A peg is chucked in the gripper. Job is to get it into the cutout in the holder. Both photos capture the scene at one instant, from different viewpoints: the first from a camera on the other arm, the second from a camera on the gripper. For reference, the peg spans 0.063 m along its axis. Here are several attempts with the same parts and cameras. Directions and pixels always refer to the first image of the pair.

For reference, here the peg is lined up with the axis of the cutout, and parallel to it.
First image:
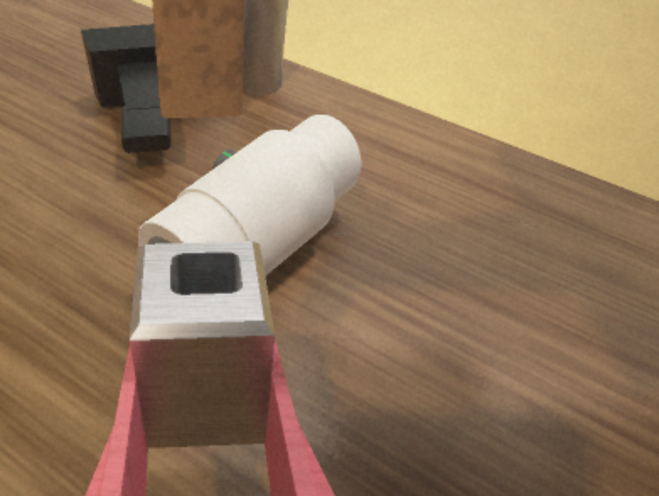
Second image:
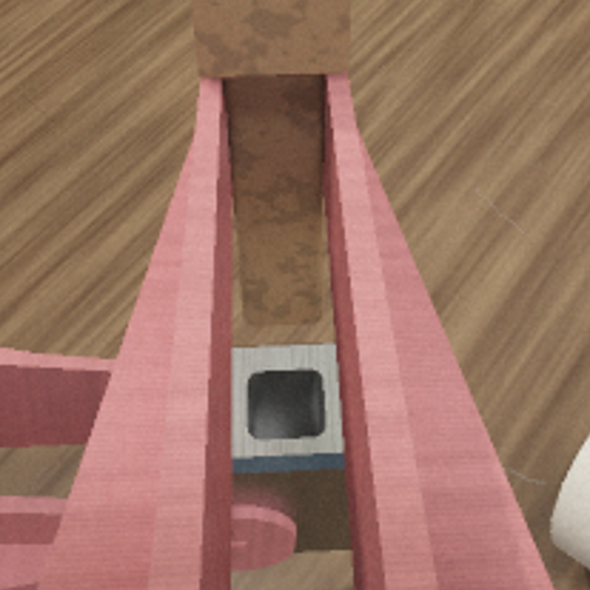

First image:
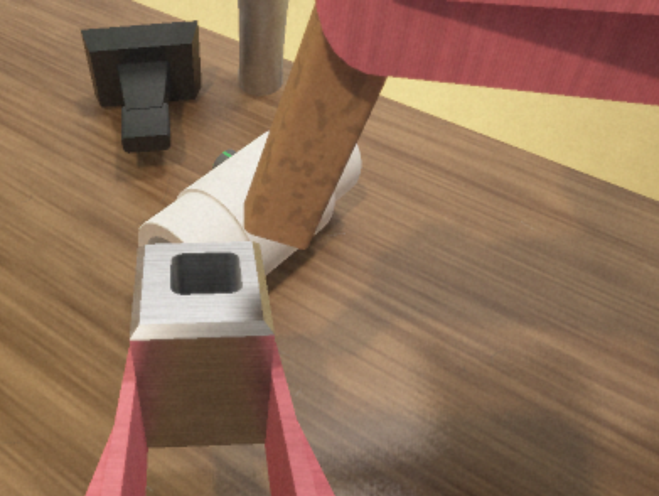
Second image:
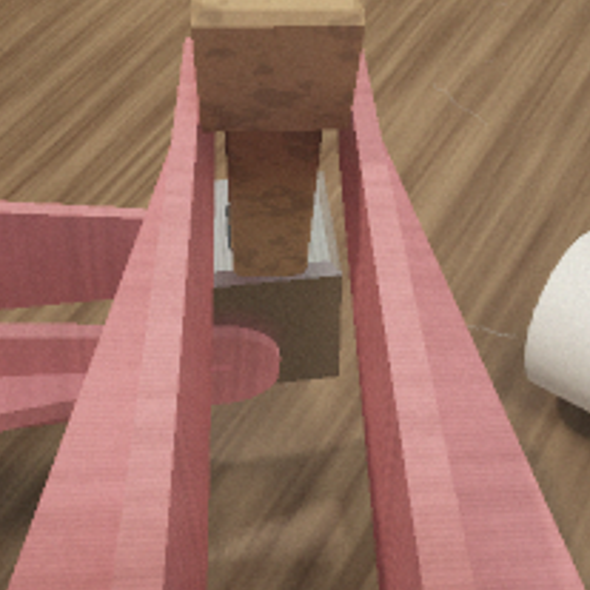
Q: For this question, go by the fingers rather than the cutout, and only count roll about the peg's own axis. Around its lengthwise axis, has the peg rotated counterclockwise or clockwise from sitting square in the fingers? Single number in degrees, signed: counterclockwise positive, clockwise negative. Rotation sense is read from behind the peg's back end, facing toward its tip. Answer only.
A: 0
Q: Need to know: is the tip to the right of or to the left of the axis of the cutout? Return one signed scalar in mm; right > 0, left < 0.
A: 11.4
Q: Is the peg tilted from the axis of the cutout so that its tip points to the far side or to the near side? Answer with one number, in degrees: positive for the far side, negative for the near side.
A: -2
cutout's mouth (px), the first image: (205, 272)

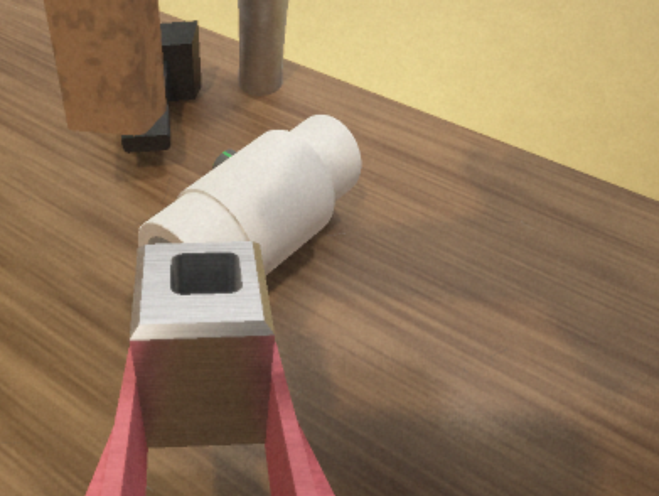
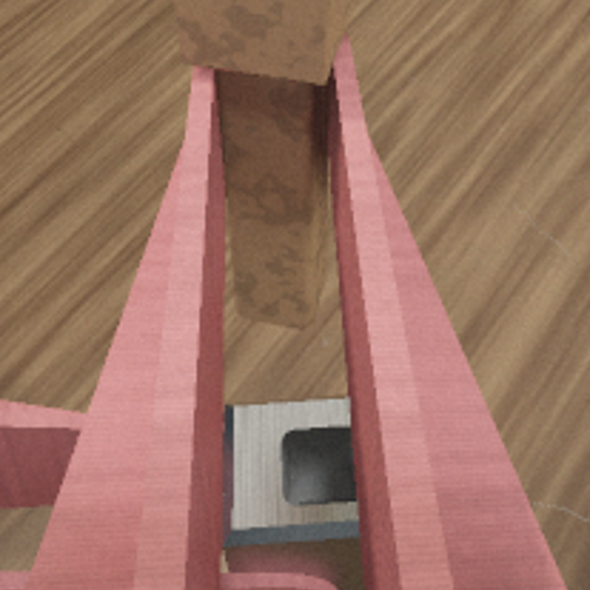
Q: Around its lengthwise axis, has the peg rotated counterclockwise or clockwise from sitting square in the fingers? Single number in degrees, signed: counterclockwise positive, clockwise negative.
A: -17
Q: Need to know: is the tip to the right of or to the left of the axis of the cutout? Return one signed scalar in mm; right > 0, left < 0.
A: -11.2
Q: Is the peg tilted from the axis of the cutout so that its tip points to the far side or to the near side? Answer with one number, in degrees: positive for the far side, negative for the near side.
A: -3
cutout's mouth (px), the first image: (205, 272)

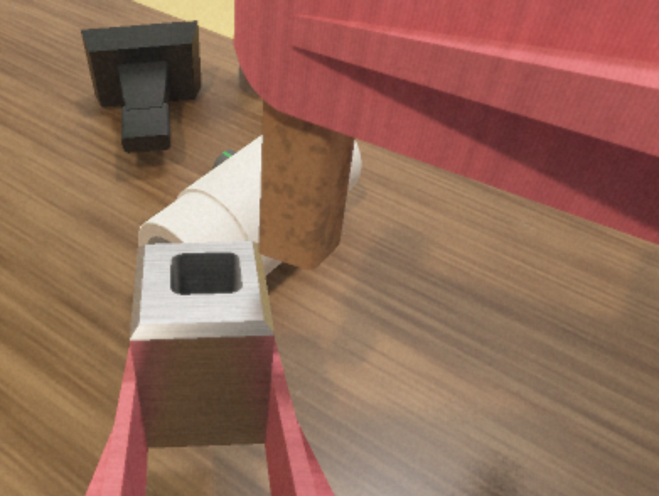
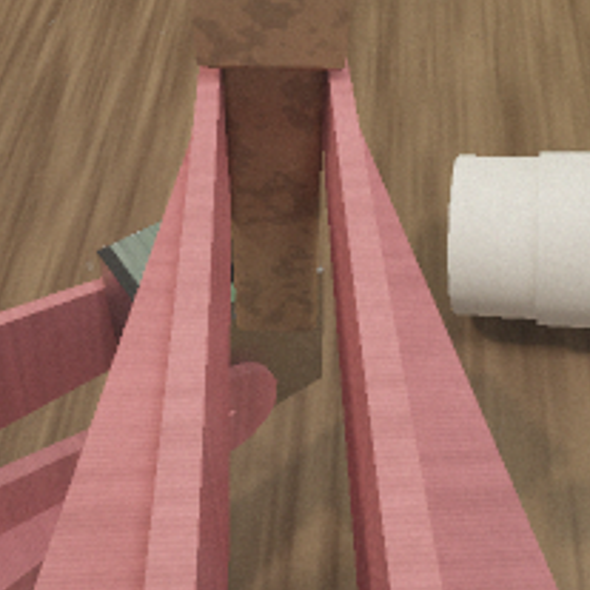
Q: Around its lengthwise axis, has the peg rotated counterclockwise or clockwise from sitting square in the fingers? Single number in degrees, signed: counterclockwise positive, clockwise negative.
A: -4
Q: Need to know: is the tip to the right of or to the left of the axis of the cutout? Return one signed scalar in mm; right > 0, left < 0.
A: 15.6
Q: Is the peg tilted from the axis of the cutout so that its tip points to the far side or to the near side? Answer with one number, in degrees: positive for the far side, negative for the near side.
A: -1
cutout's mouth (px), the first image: (205, 272)
